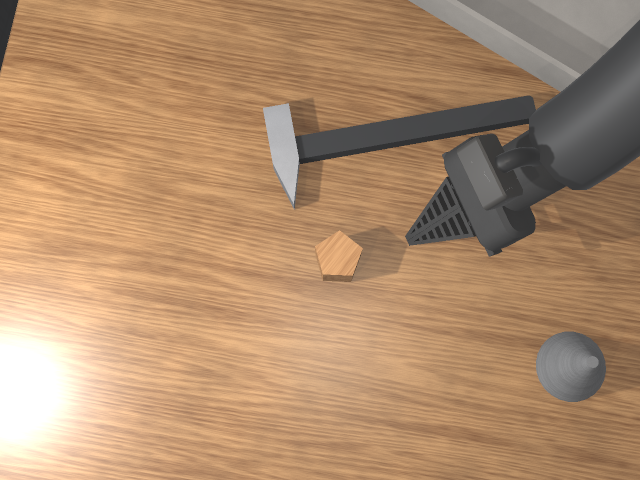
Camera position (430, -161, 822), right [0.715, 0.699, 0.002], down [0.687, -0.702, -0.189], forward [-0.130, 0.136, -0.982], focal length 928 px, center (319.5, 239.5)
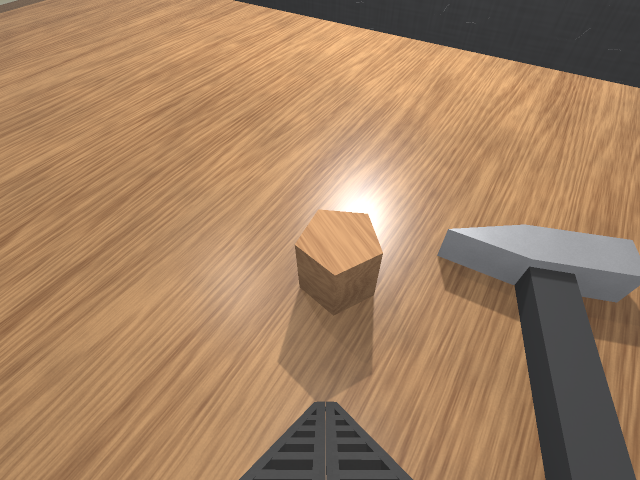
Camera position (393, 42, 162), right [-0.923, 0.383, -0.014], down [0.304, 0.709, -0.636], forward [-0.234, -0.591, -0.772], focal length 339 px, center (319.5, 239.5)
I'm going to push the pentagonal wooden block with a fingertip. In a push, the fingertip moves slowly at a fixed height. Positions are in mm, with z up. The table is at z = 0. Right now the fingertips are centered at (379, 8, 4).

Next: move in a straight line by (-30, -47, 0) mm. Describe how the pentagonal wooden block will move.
It slides along with almost no turn.

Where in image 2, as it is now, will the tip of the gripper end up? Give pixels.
(342, 294)

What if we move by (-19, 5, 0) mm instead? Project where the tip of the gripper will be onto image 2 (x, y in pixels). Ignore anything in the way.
(369, 400)

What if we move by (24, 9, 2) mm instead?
(278, 451)

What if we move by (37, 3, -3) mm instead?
(244, 453)
